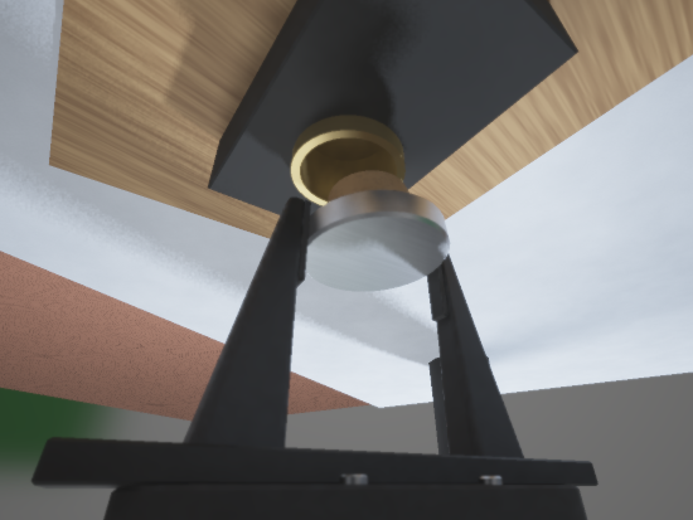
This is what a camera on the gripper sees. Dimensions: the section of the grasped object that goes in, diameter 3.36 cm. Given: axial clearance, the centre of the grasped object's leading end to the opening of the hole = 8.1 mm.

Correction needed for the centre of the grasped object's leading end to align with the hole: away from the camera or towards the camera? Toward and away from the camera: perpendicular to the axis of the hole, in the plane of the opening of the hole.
Towards
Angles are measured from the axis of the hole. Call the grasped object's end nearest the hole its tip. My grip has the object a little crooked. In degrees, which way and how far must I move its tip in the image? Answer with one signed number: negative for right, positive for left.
-3°
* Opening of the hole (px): (348, 174)
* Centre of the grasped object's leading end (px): (368, 197)
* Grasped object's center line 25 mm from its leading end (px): (375, 259)
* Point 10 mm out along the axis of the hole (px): (348, 196)
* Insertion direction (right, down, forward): [-0.03, -0.83, 0.55]
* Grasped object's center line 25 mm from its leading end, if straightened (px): (370, 259)
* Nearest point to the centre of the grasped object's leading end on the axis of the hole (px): (348, 192)
